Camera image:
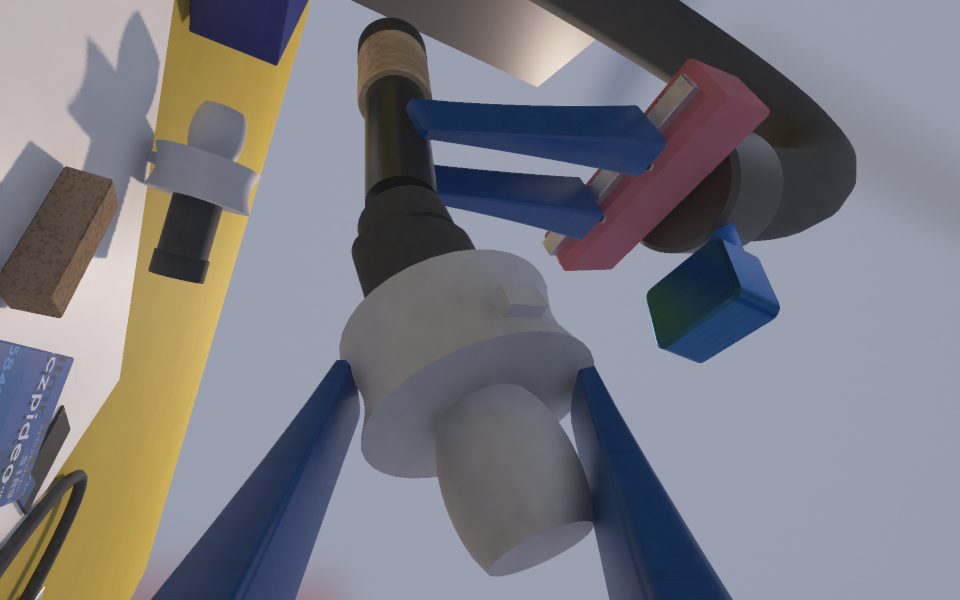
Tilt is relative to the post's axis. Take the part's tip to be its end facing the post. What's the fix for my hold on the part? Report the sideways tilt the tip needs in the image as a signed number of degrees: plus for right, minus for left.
12.5°
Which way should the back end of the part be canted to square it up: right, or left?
It should be canted left.
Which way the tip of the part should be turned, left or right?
It should be turned to the right.
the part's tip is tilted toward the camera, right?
no
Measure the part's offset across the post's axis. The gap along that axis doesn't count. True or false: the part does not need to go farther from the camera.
False
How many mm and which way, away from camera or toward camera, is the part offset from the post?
2 mm toward the camera.
